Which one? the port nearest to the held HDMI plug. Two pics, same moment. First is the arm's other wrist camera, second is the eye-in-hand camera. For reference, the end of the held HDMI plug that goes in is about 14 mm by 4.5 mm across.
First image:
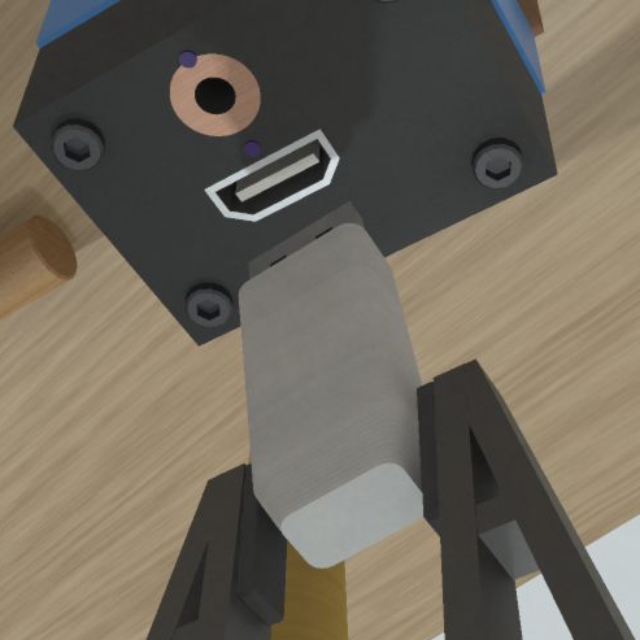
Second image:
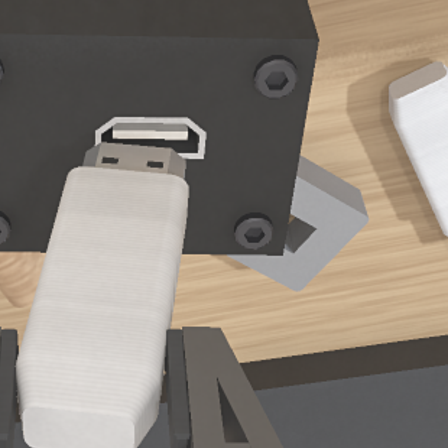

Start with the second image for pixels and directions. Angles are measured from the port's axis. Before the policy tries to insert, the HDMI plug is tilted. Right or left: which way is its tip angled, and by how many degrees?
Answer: Right, 9 degrees
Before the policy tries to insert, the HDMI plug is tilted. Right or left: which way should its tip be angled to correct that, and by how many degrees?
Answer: Left, 9 degrees
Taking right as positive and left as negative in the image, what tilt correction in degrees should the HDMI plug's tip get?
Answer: -9°
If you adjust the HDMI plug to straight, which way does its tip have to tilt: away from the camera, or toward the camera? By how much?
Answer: Away from the camera, 2 degrees
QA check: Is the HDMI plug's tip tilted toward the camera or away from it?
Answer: The tip is tilted 2° toward the camera.
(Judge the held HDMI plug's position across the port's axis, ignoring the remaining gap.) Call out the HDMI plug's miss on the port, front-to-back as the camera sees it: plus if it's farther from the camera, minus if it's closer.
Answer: -4 mm
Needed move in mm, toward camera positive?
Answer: -4 mm
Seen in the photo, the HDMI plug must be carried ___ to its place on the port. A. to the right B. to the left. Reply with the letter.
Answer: A
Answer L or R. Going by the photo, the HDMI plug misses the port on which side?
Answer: L
